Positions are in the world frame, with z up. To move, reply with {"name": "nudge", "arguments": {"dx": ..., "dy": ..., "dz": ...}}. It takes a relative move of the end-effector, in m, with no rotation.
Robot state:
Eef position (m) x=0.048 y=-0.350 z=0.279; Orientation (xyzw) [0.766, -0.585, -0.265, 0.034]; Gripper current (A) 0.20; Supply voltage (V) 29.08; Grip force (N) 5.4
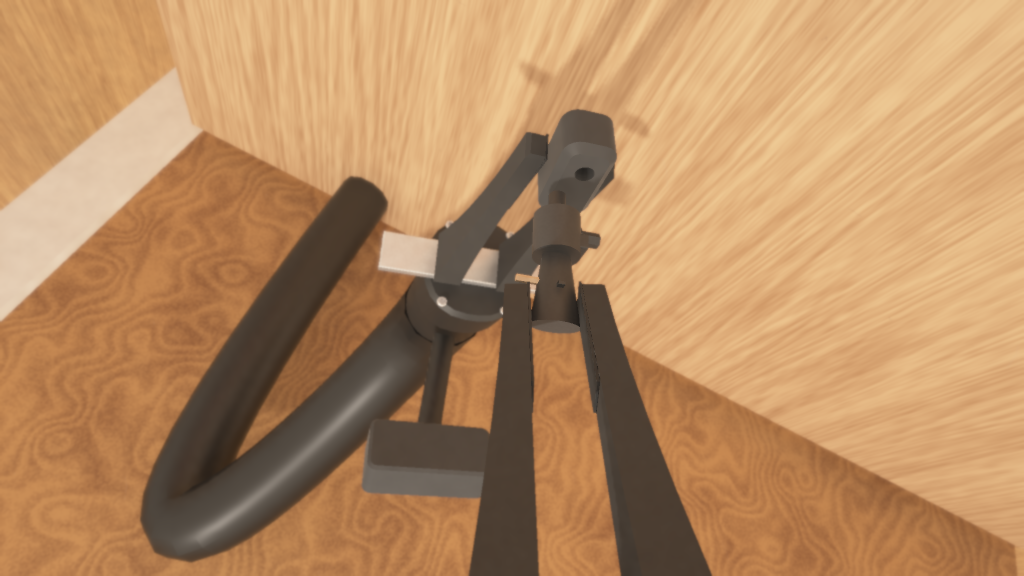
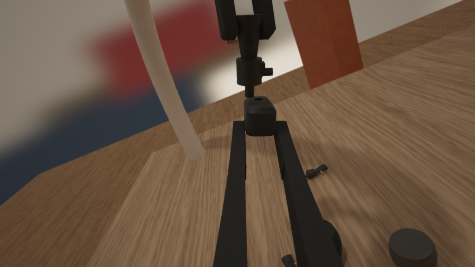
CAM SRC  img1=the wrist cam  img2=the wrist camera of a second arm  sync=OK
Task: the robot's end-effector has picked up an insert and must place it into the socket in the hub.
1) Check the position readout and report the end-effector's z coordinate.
0.279
